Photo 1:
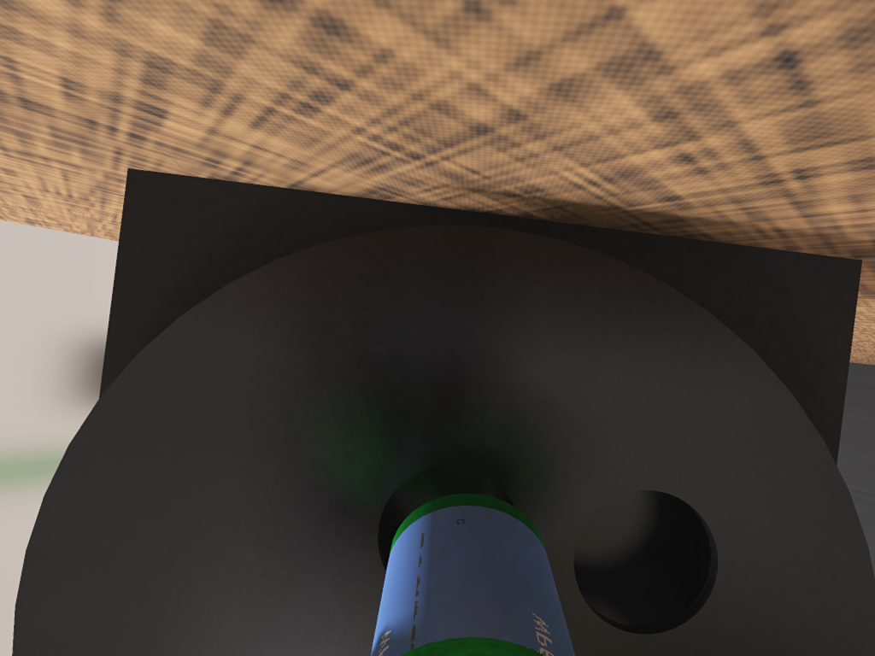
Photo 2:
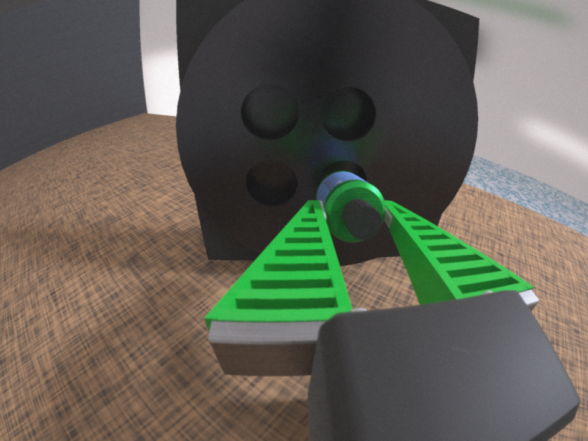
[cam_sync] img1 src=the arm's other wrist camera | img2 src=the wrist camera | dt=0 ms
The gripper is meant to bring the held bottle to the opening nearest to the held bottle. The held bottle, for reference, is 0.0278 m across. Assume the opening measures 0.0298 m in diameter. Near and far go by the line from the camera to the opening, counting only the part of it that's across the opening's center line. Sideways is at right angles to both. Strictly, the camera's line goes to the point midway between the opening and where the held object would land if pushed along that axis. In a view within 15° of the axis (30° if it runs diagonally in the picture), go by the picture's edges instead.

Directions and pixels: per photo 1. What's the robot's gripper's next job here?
Swing the held bottle's back end 3 degrees right and 14 degrees toward the camera, pivoting on its leading end. Shift the held bottle 3.1 mm left and 1.6 mm away from the camera. Then slide it straight in.
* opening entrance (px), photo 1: [449, 537]
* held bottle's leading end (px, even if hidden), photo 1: [467, 552]
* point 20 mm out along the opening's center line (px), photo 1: [453, 599]
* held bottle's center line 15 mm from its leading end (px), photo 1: [470, 628]
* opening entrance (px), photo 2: [342, 184]
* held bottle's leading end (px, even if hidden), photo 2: [340, 195]
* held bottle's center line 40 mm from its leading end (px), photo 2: [360, 218]
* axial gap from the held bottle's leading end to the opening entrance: 9.3 mm
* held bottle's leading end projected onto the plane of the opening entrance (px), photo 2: [337, 188]
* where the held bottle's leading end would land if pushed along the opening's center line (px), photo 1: [464, 528]
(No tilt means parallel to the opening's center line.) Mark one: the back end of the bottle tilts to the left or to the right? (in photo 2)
right
